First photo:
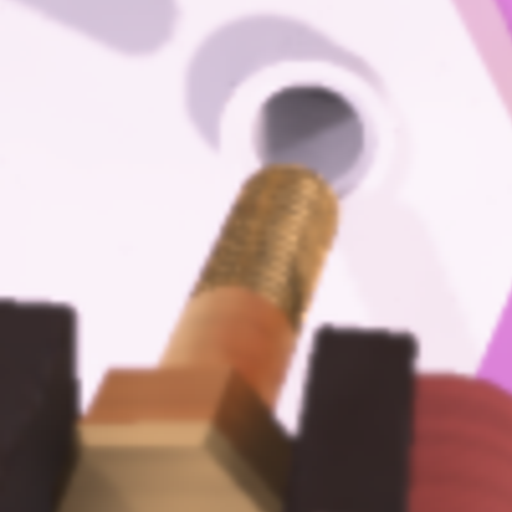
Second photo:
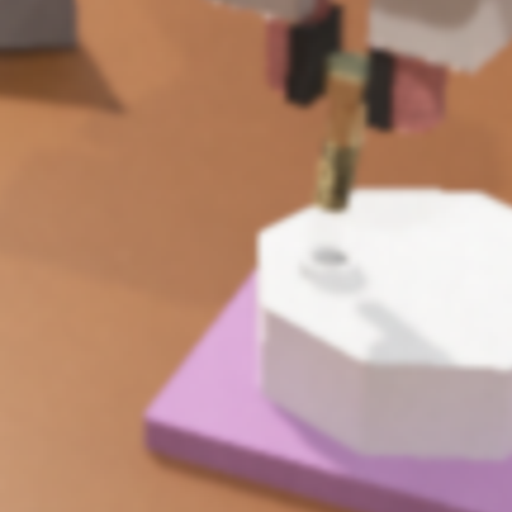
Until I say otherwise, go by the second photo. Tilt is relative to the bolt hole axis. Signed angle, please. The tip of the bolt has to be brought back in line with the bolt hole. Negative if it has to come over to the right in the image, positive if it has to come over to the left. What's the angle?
-5°

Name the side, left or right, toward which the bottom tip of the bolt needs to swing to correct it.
right
